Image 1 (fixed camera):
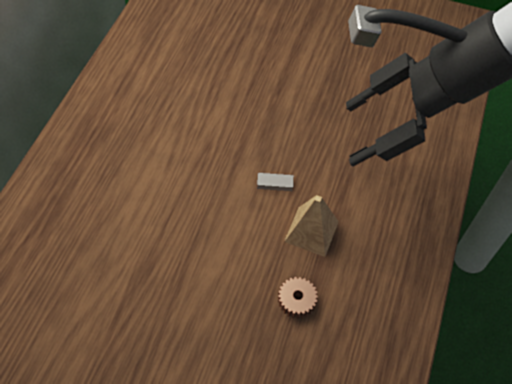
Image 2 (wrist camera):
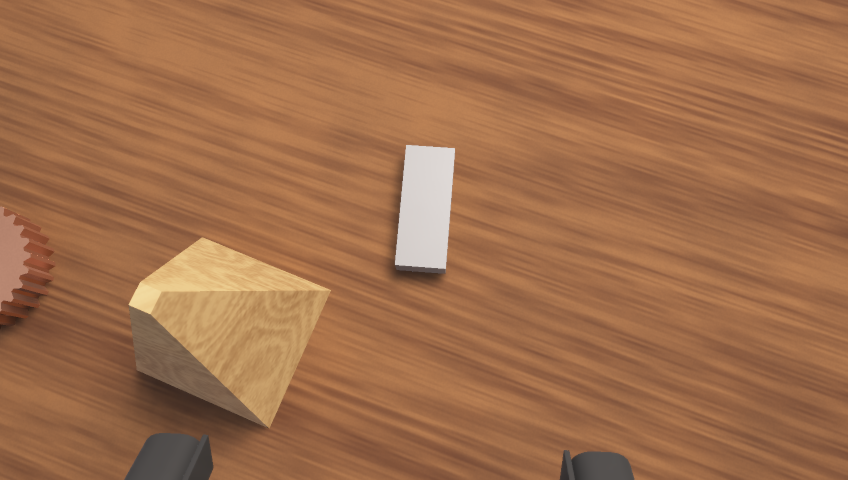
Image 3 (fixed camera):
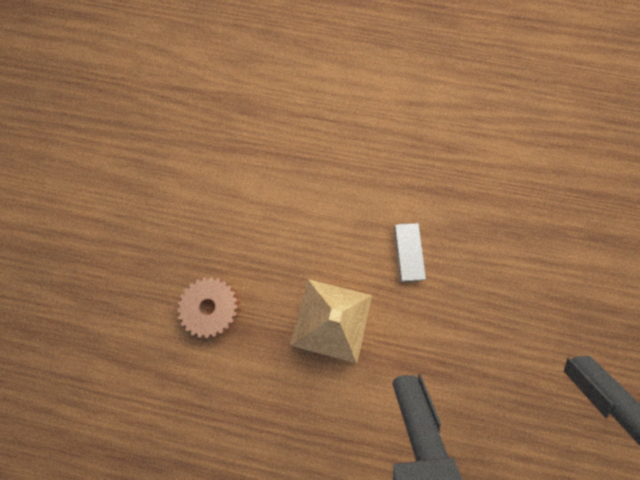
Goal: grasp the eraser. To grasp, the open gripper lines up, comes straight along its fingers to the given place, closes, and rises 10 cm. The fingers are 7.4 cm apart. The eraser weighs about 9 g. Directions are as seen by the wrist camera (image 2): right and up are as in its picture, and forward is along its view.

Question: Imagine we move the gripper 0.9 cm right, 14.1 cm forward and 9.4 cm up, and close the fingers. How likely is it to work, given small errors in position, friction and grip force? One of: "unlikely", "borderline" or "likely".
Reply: unlikely

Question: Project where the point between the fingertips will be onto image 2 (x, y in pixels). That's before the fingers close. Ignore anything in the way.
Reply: [425, 123]
